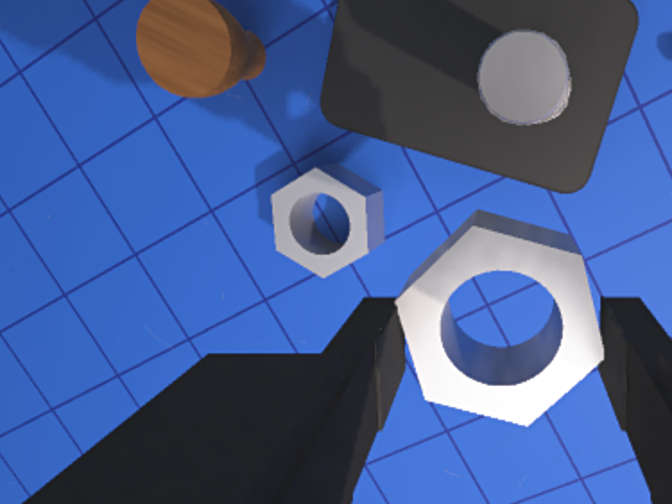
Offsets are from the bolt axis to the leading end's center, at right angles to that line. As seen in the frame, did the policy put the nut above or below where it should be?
Below
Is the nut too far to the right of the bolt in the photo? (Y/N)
N
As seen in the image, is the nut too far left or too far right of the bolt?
Too far left
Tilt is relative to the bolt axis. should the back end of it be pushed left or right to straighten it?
left
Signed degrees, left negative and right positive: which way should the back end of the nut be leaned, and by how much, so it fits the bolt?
-7°
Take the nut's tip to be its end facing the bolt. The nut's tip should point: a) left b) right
b
